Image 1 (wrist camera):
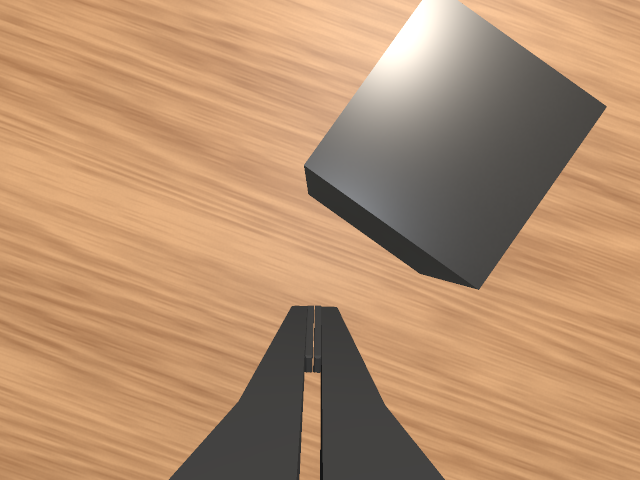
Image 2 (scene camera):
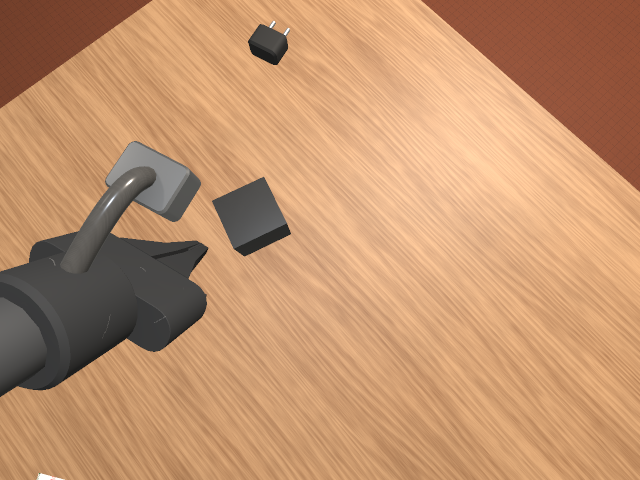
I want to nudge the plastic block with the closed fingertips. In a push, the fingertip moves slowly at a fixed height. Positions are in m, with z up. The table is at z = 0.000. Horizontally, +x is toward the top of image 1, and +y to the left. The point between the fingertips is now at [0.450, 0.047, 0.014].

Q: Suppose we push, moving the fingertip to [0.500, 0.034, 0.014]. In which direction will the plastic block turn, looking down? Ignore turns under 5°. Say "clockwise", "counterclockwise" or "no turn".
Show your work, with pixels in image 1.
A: The push goes from [314, 312] to [352, 158].
In image 1, it goes mostly up.
The center of mass is at [425, 159]. Projected to the push's height, it's at [416, 166].
The push's line passes left of the center of mass.
Pushing up, left of the center of mass, turns it clockwise.
Answer: clockwise
